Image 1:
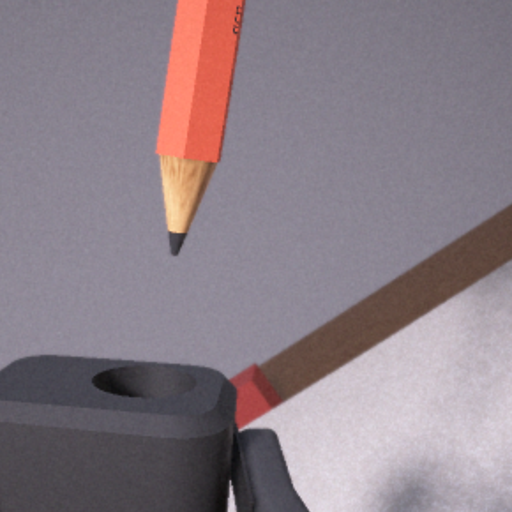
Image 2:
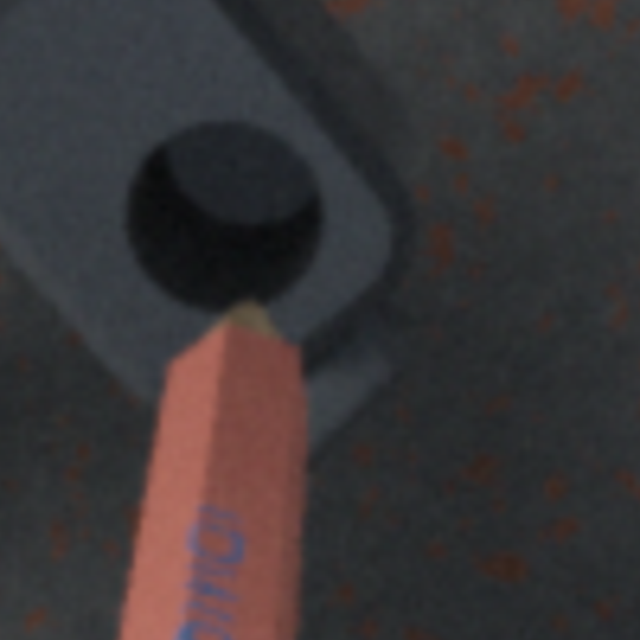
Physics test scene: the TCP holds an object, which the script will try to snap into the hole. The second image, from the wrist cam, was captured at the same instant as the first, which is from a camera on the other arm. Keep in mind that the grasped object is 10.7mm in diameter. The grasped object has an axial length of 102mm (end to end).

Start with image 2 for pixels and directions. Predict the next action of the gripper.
Swing the object's rear end 9° up in the image, pivoting on its leading end. Shift the object 3.5 mm left and 2.6 mm up in the image. Then guide it straight in.
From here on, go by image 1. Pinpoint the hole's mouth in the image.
(144, 380)
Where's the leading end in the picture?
(174, 255)
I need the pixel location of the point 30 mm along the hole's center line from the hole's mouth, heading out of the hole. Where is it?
(148, 198)
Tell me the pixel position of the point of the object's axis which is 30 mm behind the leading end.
(202, 68)
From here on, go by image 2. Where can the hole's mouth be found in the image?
(224, 217)
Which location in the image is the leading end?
(250, 302)
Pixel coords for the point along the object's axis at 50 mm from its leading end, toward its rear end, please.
(210, 633)
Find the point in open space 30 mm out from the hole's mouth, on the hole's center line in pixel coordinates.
(196, 299)
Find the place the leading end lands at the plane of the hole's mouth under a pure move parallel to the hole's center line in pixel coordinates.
(264, 245)
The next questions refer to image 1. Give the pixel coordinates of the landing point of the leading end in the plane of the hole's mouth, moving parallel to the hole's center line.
(170, 380)
